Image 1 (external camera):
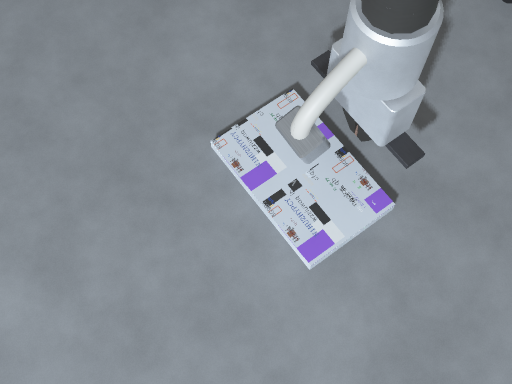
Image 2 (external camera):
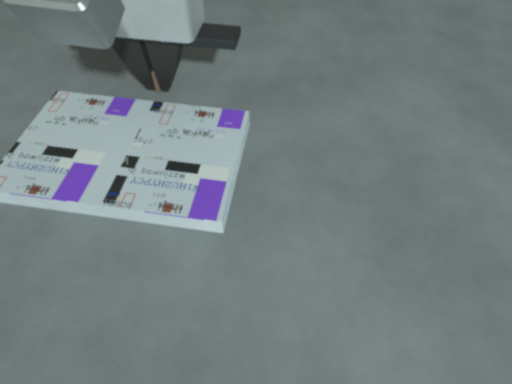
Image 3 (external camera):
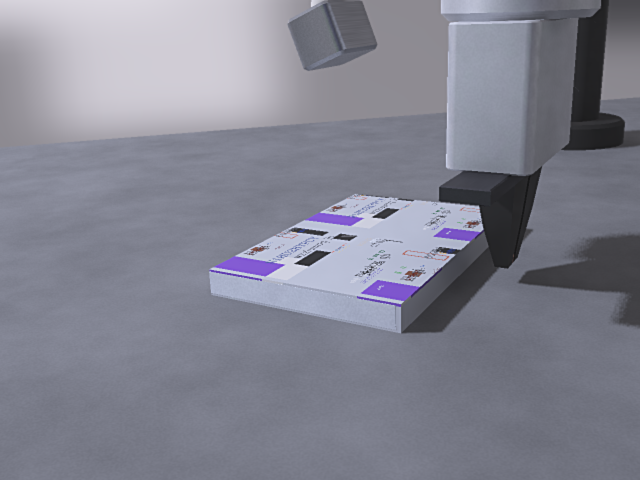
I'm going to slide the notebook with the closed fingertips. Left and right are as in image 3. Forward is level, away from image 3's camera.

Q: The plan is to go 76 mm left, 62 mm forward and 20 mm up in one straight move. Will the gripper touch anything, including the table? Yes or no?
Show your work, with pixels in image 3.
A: Path of the gripper's tip: (506, 263) to (330, 191)
Height above the table: 7 mm to 27 mm
After 18 mm, a finger hits the notebook at (470, 240).
Answer: Yes
